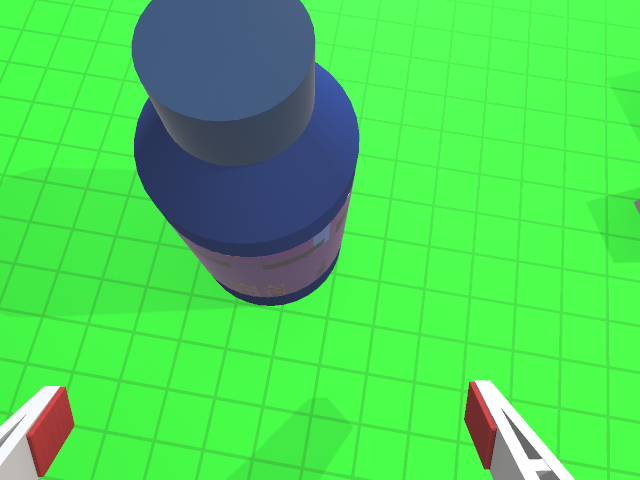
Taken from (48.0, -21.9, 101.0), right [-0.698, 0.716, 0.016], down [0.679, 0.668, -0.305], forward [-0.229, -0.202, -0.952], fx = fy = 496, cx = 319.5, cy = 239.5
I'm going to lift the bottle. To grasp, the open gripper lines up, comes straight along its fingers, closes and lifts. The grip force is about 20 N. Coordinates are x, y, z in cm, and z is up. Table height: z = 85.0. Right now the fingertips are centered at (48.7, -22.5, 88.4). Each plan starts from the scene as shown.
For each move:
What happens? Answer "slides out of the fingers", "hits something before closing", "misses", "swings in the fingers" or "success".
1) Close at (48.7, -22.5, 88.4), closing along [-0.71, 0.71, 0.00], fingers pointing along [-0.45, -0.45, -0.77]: misses
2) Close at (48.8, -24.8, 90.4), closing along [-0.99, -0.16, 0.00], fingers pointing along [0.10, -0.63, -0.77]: hits something before closing
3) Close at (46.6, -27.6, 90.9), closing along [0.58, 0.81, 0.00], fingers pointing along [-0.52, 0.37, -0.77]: slides out of the fingers
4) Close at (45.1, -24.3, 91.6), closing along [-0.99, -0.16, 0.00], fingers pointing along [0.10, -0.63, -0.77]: slides out of the fingers
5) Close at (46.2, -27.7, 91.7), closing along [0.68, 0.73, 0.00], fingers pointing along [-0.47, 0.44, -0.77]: slides out of the fingers
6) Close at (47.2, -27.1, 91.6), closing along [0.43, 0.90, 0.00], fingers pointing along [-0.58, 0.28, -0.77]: slides out of the fingers
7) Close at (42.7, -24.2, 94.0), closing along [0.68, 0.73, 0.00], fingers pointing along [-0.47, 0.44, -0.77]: misses
